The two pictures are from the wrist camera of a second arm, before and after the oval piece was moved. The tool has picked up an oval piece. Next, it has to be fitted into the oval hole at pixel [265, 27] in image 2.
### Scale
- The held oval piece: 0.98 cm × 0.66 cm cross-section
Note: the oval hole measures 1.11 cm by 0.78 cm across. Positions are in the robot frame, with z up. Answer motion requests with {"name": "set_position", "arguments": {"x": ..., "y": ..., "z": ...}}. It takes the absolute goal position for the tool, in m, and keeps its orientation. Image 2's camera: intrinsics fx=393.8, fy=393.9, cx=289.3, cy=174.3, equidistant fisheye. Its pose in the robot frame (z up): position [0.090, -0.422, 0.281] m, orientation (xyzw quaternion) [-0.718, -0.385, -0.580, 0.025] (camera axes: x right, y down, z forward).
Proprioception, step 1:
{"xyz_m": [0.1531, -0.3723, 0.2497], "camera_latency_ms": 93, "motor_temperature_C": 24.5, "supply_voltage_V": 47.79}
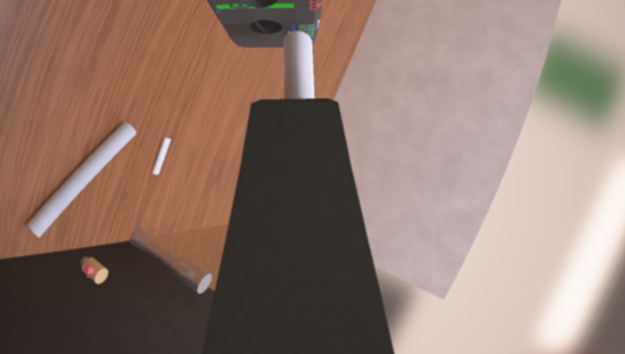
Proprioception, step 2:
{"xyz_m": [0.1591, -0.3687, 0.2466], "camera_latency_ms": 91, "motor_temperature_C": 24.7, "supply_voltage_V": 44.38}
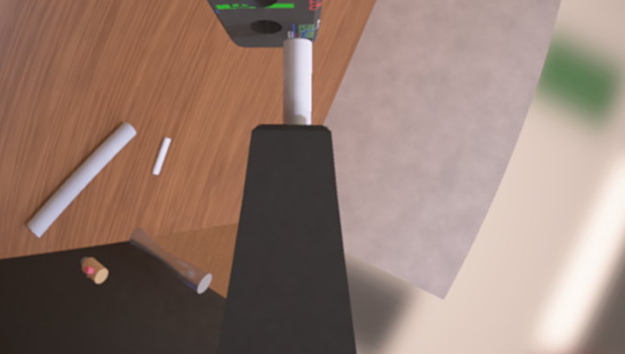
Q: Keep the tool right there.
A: {"name": "set_position", "arguments": {"x": 0.1591, "y": -0.3687, "z": 0.2466}}

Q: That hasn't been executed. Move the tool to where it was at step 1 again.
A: {"name": "set_position", "arguments": {"x": 0.1531, "y": -0.3723, "z": 0.2497}}

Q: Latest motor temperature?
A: 24.7 C

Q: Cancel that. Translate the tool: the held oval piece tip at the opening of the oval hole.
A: {"name": "set_position", "arguments": {"x": 0.1569, "y": -0.3698, "z": 0.2385}}
